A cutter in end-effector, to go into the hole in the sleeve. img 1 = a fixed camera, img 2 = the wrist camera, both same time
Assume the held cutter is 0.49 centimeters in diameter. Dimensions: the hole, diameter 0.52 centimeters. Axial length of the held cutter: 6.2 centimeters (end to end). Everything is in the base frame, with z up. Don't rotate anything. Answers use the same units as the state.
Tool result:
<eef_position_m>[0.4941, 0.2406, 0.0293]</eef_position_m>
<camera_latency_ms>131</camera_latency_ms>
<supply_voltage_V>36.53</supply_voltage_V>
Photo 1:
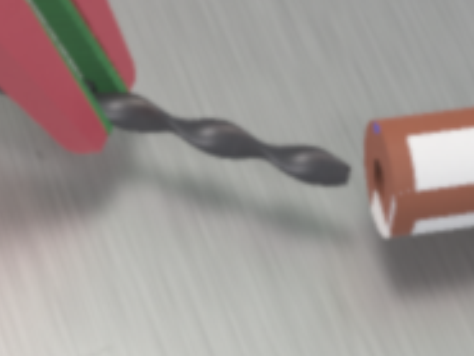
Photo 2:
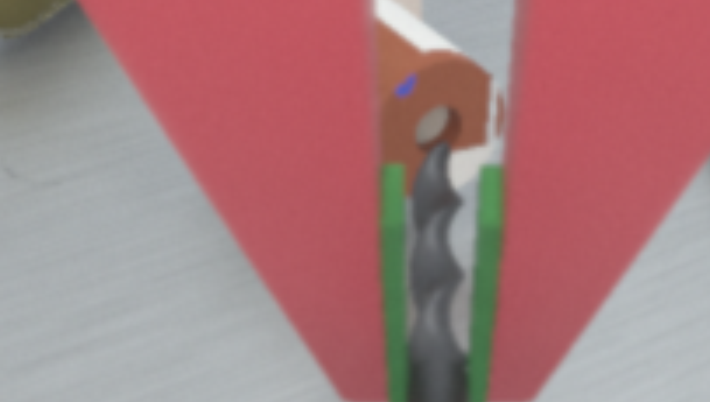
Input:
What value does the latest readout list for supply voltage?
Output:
36.53 V
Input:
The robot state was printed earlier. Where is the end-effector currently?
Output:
[0.4941, 0.2406, 0.0293]
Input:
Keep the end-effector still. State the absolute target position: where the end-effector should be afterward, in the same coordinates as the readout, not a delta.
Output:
[0.4941, 0.2406, 0.0293]
